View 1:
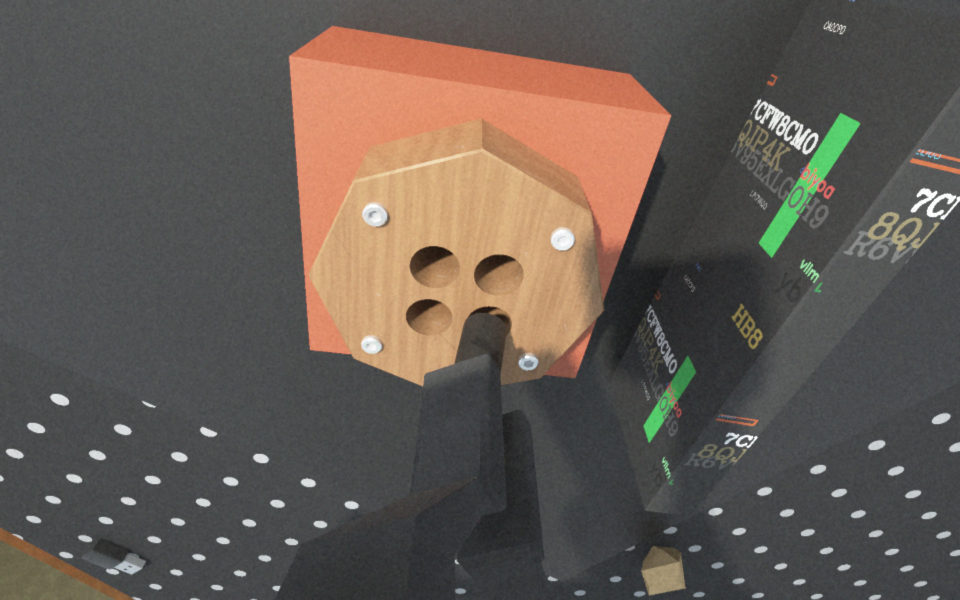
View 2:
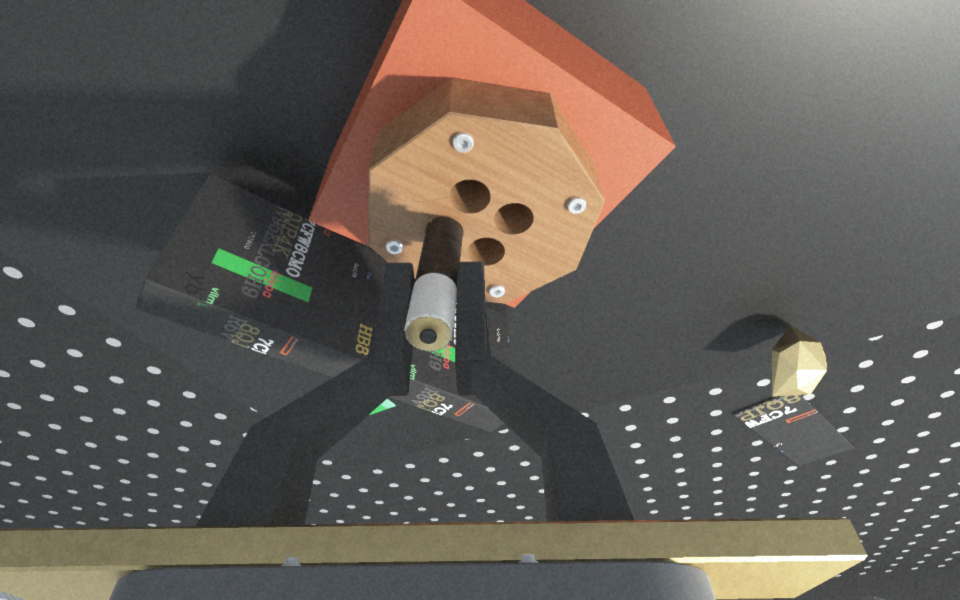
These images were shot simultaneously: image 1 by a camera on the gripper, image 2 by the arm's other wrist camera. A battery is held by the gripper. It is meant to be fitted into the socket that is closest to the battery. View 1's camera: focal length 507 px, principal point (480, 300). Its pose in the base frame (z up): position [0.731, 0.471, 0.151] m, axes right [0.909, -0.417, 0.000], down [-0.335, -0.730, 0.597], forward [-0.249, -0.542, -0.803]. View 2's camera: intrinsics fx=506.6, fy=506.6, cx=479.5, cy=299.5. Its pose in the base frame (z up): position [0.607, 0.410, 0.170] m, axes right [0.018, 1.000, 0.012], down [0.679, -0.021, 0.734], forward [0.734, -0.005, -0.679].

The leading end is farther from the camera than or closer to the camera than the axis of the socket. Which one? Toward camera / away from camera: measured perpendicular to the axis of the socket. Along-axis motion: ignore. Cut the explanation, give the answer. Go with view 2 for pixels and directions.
closer

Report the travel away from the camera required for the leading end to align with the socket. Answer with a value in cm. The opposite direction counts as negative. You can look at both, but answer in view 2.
+0.08

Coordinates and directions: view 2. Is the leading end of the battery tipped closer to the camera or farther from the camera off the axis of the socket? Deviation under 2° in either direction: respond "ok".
farther

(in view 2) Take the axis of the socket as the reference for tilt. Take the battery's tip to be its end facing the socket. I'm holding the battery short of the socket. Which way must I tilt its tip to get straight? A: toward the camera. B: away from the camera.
A

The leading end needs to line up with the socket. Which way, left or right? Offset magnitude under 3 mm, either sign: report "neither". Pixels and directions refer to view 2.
neither

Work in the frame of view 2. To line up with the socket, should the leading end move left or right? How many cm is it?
left, 0.01 cm

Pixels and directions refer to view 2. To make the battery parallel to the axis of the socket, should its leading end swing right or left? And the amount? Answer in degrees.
left, 3°

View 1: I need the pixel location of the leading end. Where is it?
(485, 327)

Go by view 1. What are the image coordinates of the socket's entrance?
(488, 324)

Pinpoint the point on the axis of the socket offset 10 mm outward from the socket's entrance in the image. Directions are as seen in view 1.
(489, 353)

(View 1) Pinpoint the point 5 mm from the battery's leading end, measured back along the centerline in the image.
(482, 343)

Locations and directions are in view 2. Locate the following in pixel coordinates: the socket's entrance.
(444, 232)

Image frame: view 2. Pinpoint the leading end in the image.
(444, 232)

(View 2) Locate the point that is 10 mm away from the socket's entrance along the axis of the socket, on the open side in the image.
(442, 256)

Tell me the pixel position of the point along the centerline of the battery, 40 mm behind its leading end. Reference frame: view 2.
(430, 322)

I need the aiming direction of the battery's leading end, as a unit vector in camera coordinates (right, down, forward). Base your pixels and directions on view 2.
[0.02, -0.60, 0.80]

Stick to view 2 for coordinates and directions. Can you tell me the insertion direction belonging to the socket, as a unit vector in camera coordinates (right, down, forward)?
[-0.01, -0.73, 0.68]

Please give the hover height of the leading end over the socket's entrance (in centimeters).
0.10 cm

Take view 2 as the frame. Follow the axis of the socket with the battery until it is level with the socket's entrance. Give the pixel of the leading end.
(444, 230)

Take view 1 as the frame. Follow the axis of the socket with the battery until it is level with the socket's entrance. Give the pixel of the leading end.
(485, 325)

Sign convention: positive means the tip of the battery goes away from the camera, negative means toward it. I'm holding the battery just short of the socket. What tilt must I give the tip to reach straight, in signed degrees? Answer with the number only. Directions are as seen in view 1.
6

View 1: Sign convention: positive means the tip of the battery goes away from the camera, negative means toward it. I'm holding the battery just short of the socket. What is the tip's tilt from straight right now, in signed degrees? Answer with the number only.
-6

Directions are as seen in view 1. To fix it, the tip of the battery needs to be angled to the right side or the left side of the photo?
It needs to be angled to the left side.
